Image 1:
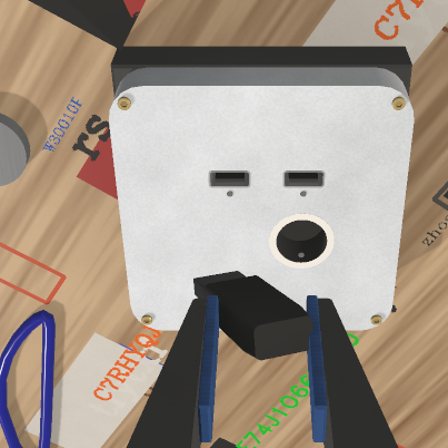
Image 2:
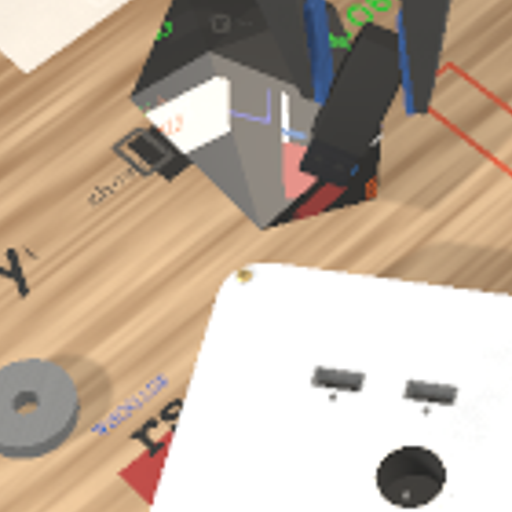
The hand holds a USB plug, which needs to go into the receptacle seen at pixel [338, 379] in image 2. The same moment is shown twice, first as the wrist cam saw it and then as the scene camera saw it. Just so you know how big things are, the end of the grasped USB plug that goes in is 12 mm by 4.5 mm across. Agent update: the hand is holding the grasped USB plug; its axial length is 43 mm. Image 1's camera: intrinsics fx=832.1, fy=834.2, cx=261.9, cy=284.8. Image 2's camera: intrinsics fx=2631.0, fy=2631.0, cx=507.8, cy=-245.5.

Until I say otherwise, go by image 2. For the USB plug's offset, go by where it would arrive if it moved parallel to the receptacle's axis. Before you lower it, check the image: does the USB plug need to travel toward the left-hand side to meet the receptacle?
Yes

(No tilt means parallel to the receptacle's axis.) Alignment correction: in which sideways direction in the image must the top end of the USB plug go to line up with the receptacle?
Left

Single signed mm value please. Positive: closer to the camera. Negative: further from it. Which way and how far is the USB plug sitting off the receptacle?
-10

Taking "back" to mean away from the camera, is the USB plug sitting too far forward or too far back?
too far back

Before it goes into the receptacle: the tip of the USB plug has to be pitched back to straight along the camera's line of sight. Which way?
Away from the lens

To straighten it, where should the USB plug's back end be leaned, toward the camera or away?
It should be leaned toward the camera.
